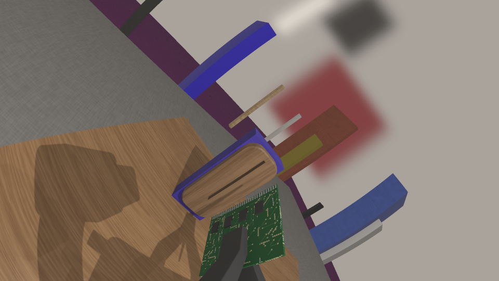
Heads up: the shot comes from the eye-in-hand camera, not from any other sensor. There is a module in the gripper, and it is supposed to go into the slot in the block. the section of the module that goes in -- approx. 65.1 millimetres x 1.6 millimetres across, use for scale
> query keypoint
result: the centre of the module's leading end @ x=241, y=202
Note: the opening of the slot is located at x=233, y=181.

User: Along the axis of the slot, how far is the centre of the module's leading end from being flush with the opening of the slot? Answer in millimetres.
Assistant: 24.0 mm
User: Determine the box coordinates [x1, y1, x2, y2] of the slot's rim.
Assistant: [206, 160, 265, 199]
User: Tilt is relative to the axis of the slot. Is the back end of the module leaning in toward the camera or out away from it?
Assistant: away
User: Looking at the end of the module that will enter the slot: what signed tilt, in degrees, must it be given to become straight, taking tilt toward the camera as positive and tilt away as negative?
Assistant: -7°
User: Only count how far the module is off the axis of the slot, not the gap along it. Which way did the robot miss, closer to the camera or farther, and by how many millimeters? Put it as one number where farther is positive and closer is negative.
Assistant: +2.8 mm
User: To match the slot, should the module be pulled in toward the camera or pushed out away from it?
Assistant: Pulled in
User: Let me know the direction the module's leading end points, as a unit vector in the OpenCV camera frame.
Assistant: [0.04, -0.48, 0.88]
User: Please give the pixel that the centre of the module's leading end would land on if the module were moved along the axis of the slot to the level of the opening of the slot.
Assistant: x=242, y=185
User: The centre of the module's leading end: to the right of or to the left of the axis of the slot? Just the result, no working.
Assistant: Right
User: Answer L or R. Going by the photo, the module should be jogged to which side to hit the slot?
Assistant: L
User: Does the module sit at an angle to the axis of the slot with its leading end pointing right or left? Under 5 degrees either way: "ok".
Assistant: ok
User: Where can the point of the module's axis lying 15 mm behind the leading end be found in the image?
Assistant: x=240, y=217
